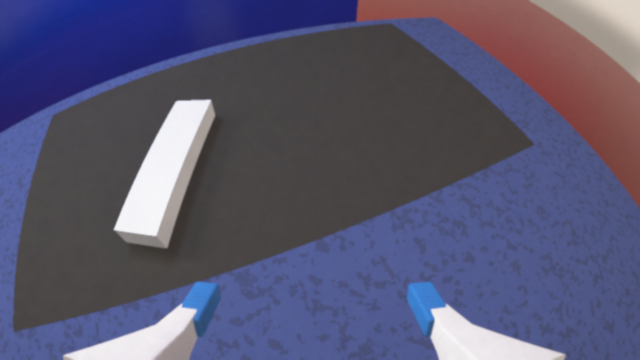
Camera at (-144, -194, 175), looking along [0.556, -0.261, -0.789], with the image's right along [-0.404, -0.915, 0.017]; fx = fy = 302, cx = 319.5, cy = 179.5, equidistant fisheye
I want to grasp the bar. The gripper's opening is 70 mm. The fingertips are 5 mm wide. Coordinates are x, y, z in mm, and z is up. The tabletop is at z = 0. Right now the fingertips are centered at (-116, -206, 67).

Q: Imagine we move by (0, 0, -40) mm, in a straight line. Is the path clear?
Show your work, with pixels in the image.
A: Path of the gripper's tip: (313, 295) to (314, 317)
Height above the table: 67 mm to 27 mm
Nothing is in the way.
Answer: Yes
